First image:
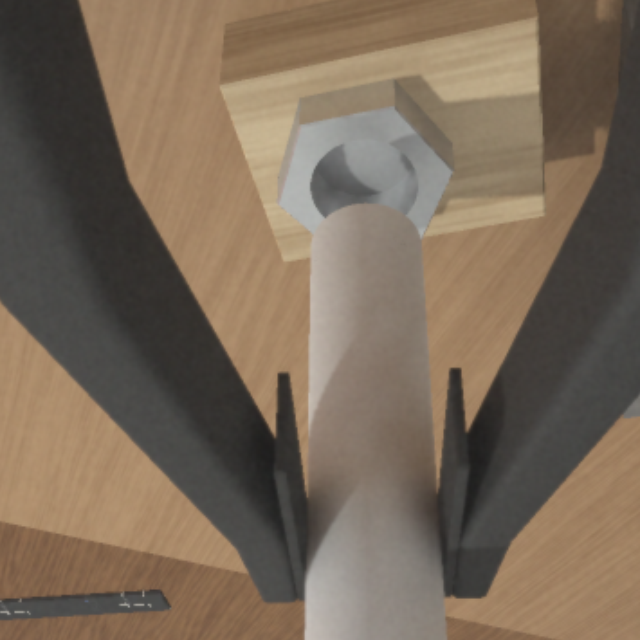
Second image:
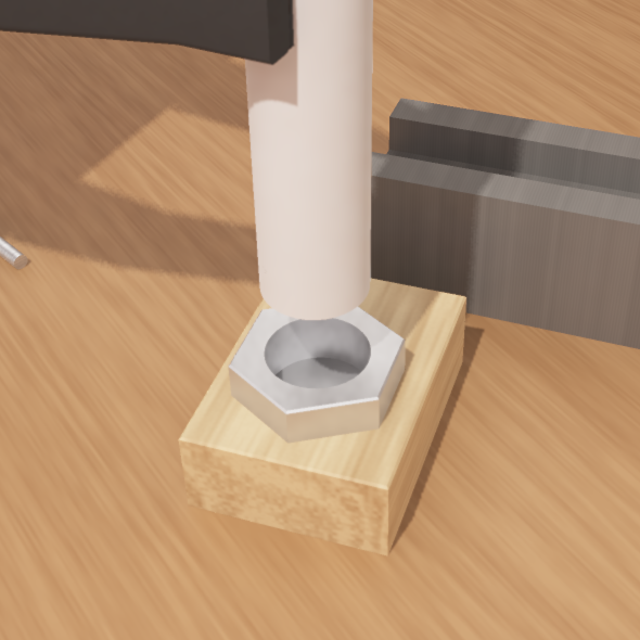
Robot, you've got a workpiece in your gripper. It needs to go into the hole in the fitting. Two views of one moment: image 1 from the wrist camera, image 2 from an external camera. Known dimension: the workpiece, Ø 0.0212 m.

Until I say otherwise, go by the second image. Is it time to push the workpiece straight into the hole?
Yes. It's lined up and straight, so guide it straight in.
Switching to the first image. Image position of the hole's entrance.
(364, 188)
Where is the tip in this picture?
(366, 249)
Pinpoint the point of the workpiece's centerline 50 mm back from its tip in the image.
(371, 465)
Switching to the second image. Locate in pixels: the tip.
(314, 283)
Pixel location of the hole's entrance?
(317, 351)
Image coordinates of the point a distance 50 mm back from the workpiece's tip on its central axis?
(308, 50)
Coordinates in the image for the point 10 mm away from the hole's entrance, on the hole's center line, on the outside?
(316, 313)
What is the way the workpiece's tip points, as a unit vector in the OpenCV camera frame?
[0.01, 0.75, 0.66]
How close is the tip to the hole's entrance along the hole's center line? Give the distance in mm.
17.4 mm
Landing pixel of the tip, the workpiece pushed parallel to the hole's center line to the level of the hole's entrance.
(317, 351)
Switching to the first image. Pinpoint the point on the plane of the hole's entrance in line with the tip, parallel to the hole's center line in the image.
(365, 188)
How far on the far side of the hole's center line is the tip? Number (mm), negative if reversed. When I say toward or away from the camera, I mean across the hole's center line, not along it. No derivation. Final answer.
0.0
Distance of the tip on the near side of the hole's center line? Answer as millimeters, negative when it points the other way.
0.0
